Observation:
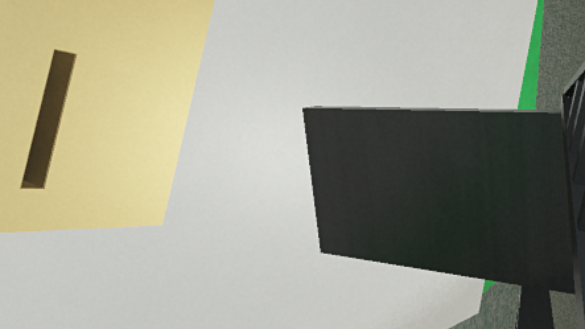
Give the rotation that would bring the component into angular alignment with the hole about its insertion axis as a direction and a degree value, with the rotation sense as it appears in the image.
clockwise 17 deg
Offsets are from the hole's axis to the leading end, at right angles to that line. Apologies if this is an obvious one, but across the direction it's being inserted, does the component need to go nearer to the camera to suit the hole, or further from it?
nearer
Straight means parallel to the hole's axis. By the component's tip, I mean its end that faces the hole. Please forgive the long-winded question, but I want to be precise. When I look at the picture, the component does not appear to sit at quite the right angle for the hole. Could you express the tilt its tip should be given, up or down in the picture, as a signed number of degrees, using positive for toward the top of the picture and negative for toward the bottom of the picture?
+8°
